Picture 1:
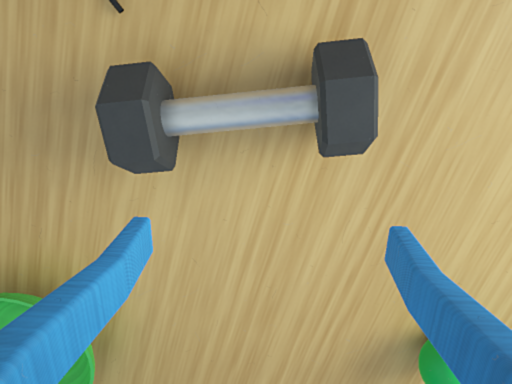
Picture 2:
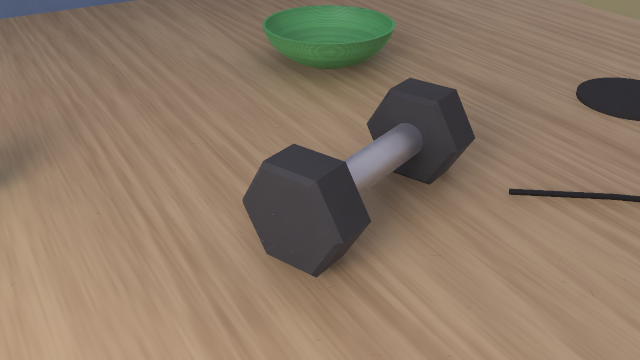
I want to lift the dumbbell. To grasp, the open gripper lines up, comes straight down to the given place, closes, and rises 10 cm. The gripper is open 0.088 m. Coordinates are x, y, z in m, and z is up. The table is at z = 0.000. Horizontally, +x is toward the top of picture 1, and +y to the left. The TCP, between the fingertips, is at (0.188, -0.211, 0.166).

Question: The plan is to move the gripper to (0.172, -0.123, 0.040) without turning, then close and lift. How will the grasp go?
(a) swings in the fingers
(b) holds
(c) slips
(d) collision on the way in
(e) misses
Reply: c
